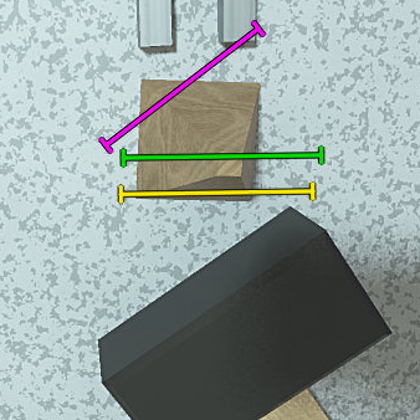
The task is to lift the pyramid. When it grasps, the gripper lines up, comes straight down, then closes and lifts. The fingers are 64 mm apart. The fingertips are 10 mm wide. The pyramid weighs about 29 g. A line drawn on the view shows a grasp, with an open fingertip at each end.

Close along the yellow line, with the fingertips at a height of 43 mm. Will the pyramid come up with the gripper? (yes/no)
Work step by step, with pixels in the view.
Open fingertips: [120, 194] and [312, 191]
Way in: clear.
The fingers overlap it by 8 mm from their tips.
Width at the pads: 17 mm
Once gripped, the pads press on it about 20° from head-on.
Weight: about 29 g
Center of mass: [205, 147], 8 mm horizontally from the middle of where it's gripped
The pads can hold that.
Answer: yes
